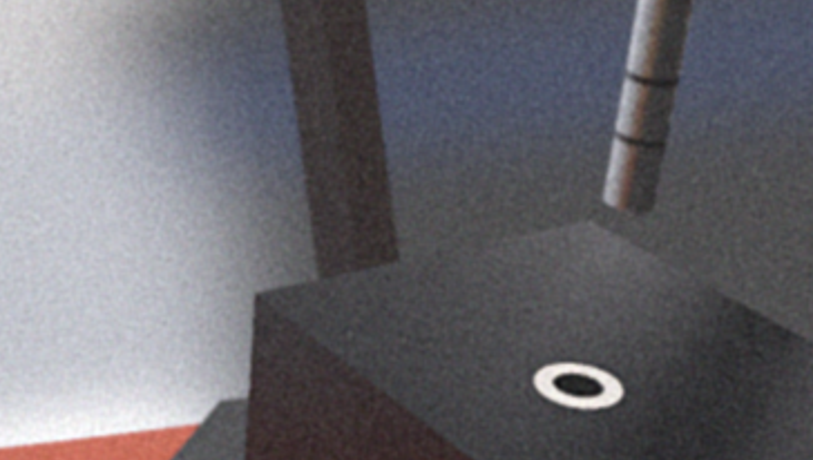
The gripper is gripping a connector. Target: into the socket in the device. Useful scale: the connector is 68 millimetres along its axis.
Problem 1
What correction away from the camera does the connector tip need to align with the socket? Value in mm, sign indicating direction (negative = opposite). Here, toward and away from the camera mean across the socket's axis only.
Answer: 3.4
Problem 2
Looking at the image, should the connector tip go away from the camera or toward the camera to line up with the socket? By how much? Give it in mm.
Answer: away, 3.4 mm
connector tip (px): [628, 209]
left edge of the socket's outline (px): [552, 381]
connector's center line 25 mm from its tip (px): [664, 9]
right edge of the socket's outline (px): [604, 390]
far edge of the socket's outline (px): [580, 373]
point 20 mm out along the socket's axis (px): [601, 247]
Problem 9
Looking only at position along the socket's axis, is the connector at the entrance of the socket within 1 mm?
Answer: no
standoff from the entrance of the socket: 27.0 mm
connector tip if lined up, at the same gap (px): [609, 196]
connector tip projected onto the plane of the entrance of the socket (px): [595, 400]
